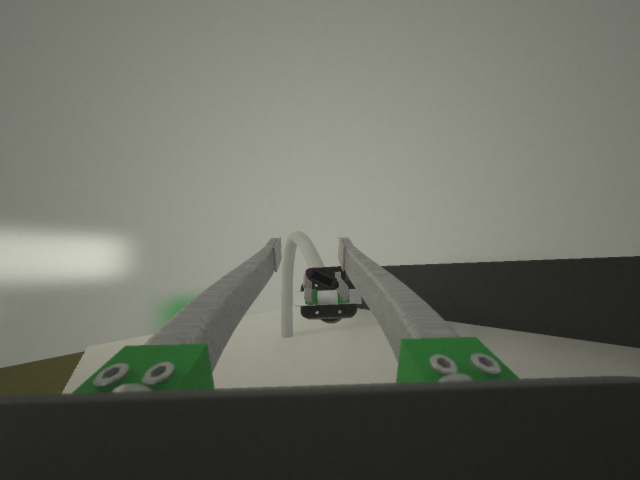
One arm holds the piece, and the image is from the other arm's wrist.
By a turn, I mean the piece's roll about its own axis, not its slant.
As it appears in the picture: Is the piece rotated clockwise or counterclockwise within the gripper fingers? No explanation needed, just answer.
clockwise
